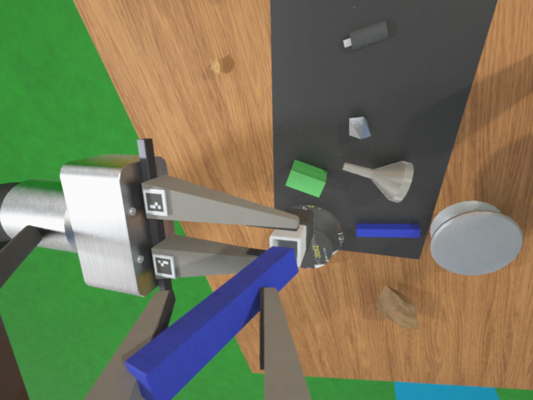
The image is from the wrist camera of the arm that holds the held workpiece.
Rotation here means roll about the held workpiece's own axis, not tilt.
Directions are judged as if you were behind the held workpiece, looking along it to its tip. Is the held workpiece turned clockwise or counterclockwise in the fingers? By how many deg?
14.9° counterclockwise
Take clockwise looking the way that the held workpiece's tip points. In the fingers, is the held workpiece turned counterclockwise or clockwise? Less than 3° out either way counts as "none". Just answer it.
Counterclockwise
